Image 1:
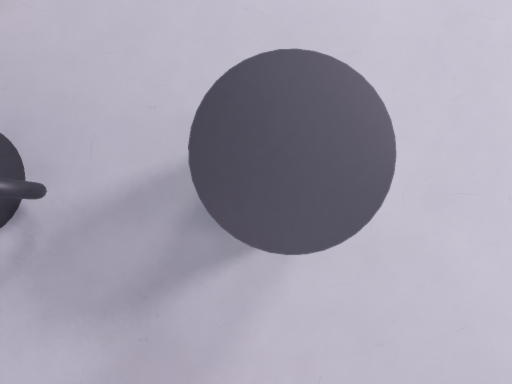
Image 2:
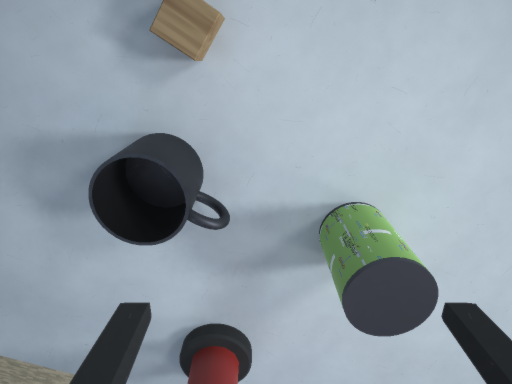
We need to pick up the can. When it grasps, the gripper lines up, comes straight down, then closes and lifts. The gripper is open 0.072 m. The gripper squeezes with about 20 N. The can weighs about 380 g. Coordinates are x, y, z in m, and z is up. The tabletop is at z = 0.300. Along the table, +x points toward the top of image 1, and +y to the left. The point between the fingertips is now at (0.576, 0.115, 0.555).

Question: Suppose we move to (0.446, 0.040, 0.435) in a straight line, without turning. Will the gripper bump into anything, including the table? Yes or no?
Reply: No
